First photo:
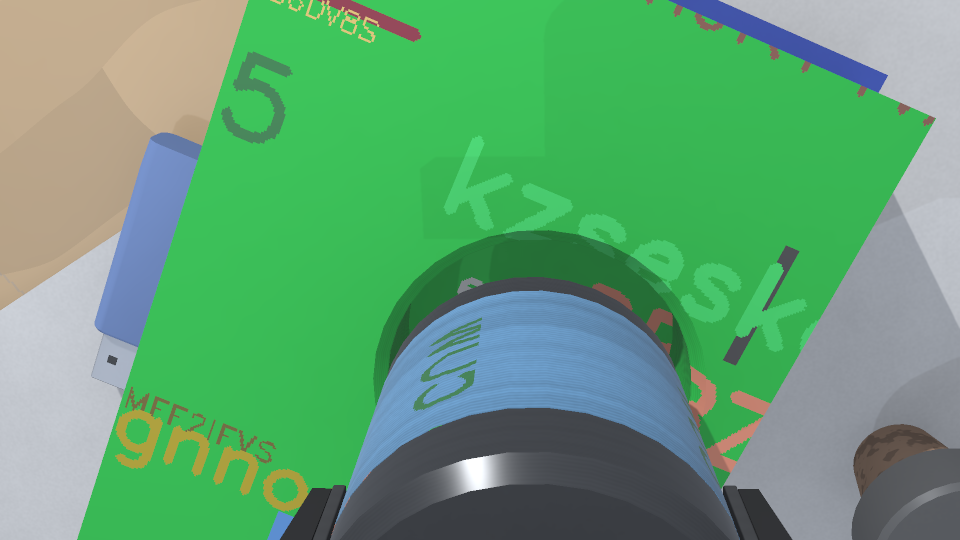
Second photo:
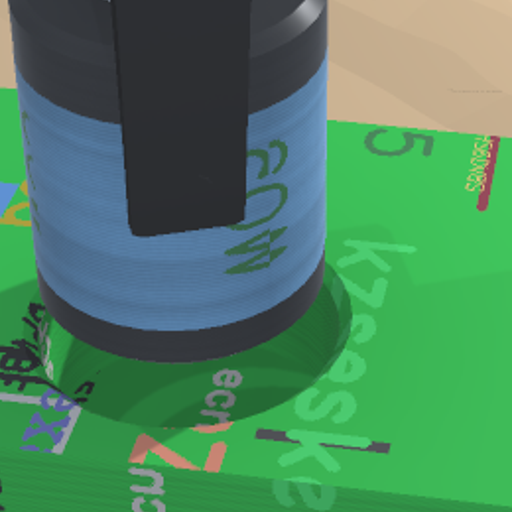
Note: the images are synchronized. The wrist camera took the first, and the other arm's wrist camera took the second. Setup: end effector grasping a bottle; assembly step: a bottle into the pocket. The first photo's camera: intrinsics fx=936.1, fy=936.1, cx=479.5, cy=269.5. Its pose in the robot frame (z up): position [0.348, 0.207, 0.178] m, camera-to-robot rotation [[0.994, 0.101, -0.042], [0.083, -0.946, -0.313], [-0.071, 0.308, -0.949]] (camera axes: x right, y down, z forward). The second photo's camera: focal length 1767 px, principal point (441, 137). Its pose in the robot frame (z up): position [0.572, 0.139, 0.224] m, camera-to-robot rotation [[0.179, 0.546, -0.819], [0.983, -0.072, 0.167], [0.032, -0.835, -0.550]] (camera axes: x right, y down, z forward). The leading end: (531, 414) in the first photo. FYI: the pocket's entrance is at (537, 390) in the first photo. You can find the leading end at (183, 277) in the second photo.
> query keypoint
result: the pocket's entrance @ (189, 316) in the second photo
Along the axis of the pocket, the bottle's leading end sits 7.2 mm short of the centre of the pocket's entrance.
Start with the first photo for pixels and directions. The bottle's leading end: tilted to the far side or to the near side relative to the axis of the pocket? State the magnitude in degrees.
1 deg to the far side
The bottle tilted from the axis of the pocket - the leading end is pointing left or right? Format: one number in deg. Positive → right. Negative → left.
-1
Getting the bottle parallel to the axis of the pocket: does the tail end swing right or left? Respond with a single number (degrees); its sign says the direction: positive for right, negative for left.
-1
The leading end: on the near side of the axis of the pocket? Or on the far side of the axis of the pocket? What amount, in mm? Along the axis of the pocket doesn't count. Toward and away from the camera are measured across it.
1 mm to the far side
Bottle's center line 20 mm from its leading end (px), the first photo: (532, 484)
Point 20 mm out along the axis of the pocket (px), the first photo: (535, 454)
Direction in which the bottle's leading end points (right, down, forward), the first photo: [0.05, -0.30, 0.95]
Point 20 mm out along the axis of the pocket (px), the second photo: (183, 213)
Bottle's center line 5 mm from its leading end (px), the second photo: (181, 252)
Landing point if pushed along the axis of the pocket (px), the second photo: (185, 313)
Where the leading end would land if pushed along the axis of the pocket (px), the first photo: (532, 393)
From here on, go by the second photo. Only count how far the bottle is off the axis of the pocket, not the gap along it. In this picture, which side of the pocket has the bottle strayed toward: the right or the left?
It has strayed toward the left.
